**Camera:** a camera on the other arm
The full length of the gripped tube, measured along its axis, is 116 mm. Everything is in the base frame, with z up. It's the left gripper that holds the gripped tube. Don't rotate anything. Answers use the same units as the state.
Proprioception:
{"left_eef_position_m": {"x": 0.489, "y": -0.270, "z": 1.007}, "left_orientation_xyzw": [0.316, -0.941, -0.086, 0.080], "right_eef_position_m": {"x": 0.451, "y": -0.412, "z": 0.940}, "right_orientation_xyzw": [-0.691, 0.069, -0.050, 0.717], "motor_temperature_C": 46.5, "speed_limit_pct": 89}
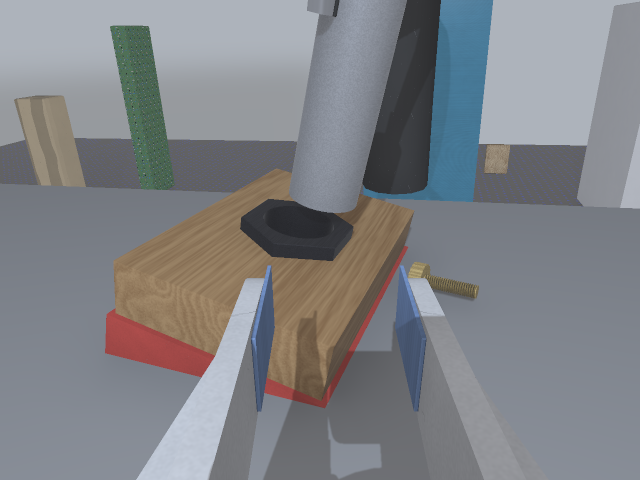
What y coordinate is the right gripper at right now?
-0.412
